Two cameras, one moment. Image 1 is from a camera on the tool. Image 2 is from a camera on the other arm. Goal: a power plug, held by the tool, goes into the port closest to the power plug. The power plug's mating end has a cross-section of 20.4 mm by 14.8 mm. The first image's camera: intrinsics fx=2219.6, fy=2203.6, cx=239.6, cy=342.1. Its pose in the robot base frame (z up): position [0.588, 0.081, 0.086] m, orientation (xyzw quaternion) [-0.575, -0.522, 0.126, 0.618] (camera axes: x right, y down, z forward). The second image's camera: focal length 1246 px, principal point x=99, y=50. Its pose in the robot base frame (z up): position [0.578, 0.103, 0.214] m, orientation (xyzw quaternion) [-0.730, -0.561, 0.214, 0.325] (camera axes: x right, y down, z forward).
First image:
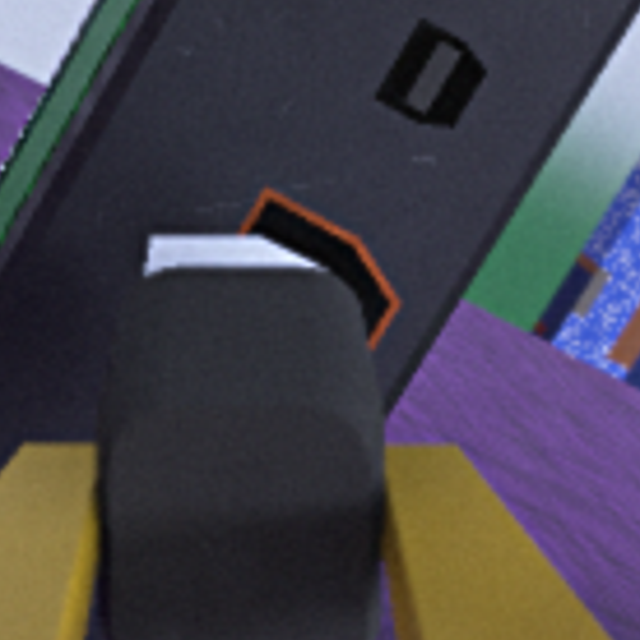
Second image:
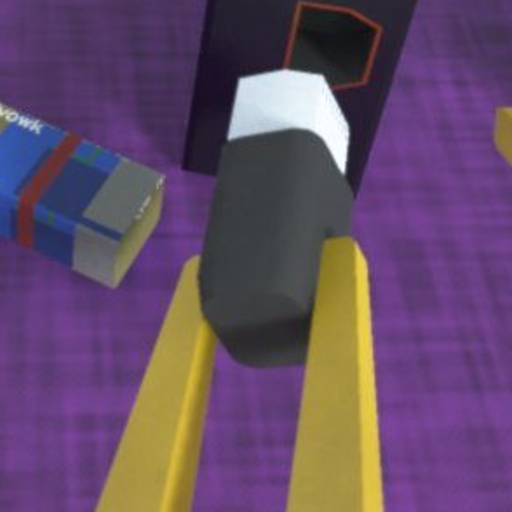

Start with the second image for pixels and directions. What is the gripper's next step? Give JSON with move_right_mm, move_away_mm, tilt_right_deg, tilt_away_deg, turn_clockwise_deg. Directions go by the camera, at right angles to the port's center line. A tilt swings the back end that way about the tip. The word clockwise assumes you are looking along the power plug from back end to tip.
{"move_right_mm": 5.4, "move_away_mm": 0.6, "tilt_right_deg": 2, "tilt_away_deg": -1, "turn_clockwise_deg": 30}
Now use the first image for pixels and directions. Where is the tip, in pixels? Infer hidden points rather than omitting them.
x=240, y=351
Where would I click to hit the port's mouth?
x=282, y=330
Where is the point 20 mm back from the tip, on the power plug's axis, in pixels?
x=240, y=419
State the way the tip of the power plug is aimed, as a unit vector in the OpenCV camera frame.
[0.00, -0.26, 0.97]
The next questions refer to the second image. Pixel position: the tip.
x=297, y=108
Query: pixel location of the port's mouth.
x=331, y=49
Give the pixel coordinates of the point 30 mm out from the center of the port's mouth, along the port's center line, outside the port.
x=323, y=163
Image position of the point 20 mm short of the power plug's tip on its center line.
x=285, y=190
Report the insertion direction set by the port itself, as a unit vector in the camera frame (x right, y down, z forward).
[0.18, -0.68, 0.71]
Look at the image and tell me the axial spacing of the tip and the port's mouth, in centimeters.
1.8
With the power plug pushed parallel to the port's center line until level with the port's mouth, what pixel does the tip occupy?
x=303, y=44
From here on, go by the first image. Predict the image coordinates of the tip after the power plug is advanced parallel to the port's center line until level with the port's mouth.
x=232, y=302
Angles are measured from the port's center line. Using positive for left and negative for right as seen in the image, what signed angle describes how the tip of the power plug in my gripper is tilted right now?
-2°
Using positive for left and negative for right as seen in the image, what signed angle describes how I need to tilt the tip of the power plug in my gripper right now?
2°
